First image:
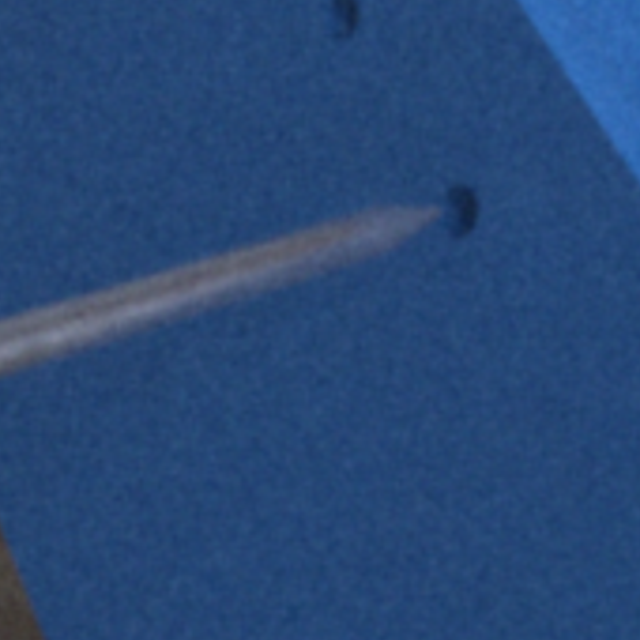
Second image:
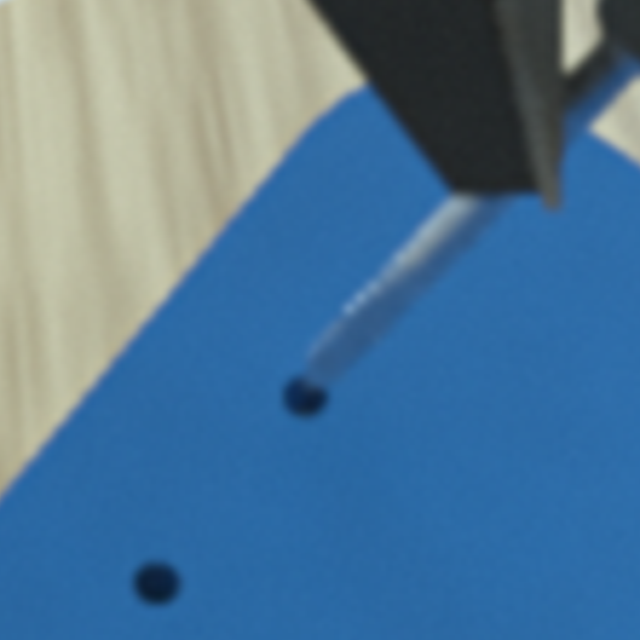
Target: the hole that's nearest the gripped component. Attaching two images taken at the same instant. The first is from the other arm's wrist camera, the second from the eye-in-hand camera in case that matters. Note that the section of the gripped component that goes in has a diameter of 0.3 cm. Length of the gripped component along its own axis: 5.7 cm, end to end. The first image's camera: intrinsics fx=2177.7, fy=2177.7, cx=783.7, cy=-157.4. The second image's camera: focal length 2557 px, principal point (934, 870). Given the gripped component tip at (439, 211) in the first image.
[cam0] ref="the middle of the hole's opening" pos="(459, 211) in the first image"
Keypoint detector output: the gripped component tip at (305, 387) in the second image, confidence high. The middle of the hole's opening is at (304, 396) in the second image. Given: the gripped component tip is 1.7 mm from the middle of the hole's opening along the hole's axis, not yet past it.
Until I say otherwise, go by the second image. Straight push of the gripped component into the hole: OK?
Not yet. Swing the gripped component's tail end 17° to the left, pivoting on its tip. Then push it straight in.
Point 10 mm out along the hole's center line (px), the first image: (336, 205)
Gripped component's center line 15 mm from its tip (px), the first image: (232, 276)
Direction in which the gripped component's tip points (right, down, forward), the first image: [0.67, -0.12, 0.73]
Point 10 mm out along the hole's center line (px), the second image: (307, 336)
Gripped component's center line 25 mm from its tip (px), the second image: (433, 252)
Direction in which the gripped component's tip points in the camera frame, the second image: [-0.53, 0.19, 0.83]
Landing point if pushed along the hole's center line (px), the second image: (305, 396)
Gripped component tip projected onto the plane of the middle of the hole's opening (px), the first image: (458, 212)
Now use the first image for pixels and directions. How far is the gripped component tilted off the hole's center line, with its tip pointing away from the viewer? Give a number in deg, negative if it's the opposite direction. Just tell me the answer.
-6
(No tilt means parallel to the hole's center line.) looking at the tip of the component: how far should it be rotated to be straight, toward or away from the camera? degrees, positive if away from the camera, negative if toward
+6°
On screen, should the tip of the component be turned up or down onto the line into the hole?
down
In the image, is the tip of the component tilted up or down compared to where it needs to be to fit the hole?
up
